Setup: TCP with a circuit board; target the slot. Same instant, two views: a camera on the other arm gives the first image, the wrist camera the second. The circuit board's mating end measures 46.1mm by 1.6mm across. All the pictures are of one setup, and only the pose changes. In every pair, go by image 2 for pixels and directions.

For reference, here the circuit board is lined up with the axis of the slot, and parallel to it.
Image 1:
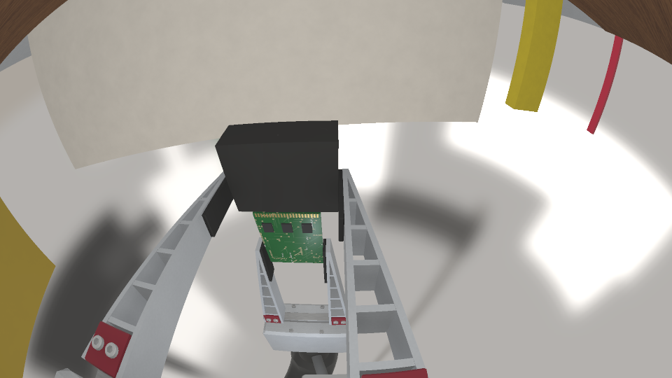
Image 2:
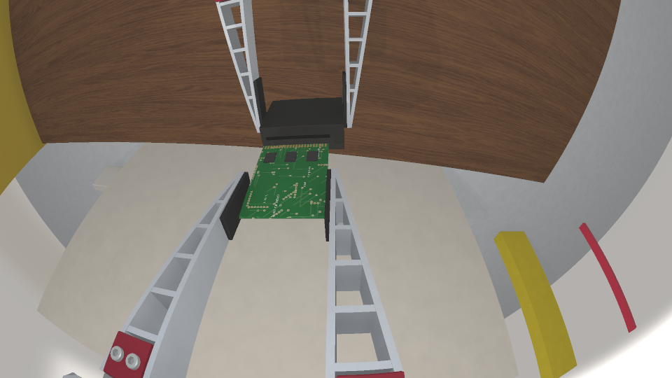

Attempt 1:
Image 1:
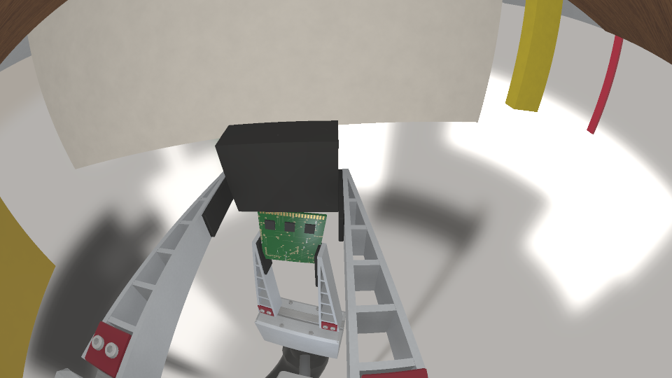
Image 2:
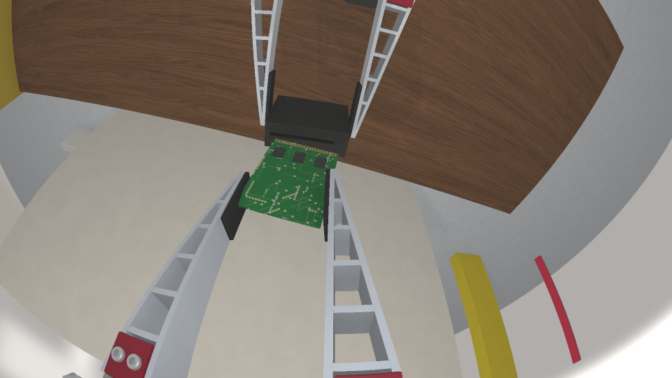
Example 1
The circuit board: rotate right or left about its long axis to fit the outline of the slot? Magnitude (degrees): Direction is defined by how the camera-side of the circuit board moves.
Left, 1°

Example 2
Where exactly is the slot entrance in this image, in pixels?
[301, 137]

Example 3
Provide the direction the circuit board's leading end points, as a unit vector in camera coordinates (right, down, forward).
[0.15, -0.67, 0.73]
